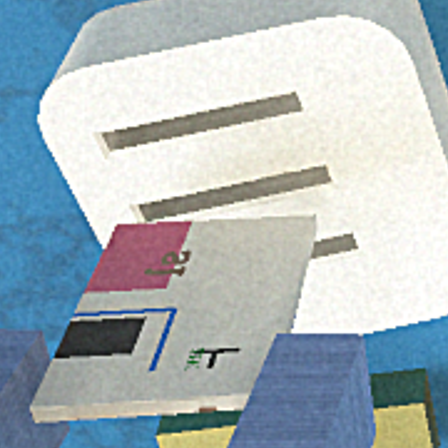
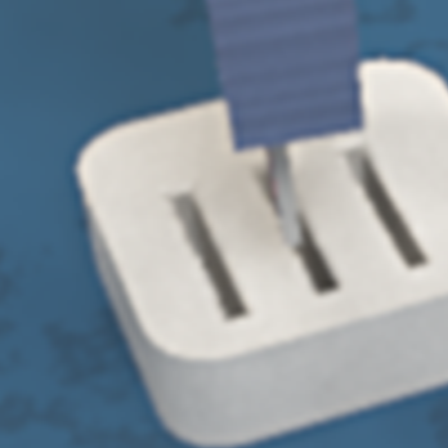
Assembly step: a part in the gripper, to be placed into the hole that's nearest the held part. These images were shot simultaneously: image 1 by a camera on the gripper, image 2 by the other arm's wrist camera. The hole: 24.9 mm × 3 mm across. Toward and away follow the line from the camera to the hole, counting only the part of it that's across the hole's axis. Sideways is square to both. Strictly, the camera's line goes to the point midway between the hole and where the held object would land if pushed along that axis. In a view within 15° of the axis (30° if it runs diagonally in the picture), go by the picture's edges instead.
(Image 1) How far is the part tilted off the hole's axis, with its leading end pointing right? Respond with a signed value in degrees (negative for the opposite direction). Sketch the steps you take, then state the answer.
Leading end at (218, 225)
30 mm back along its center line: (157, 395)
If it were straight, that would be at (166, 401)
The difference has a component of 10.4 px left
At about 10.05 px/mm, that's 10.4 / 10.05 = 1.0 mm
Its rear end leans asin(1.0 / 30) = 2° that way, so its leading end points right
=> 2
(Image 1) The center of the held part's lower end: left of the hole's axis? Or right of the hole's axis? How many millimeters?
Left, 0.9 mm
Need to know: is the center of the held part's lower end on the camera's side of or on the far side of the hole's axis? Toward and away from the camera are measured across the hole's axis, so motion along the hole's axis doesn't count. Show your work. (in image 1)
Image 1: leading end at (218, 225), hole at (234, 196)
Image 2: leading end at (279, 180), hole at (296, 225)
Let g be the gap along the axis, d the offset away from image 1's camera, and s the offset to the right in image 1
s ≈ -0.9 mm
In image 1 it looks 3.9 mm out along the axis: 0.62 g + 0.79 d = 3.9
In image 2 it looks 5.7 mm out along the axis: 0.75 g - 0.19 d + 0.63 s = 5.7
Solving: g = 8.0 mm, d = -1.4 mm
=> Camera's side
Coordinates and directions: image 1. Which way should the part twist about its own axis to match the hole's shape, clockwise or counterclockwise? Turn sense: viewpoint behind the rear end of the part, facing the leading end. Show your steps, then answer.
Across its leading end, its midline runs from (118, 229) to (317, 220)
Matched to the hole, that would run from (123, 244) to (313, 205)
So it's rolled about 11° clockwise
=> Counterclockwise
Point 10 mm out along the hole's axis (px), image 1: (220, 245)
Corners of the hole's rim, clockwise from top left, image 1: (136, 208), (325, 167), (332, 185), (145, 225)
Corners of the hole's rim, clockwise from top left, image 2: (254, 169), (276, 163), (341, 285), (318, 291)
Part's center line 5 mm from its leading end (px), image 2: (275, 149)
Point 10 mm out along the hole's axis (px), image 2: (290, 163)
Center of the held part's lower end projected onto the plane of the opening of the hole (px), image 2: (284, 229)
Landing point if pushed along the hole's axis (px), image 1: (229, 187)
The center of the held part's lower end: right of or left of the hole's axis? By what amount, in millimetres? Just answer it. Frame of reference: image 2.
Left, 1.6 mm
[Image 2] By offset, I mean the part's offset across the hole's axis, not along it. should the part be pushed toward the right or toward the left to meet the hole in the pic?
toward the right
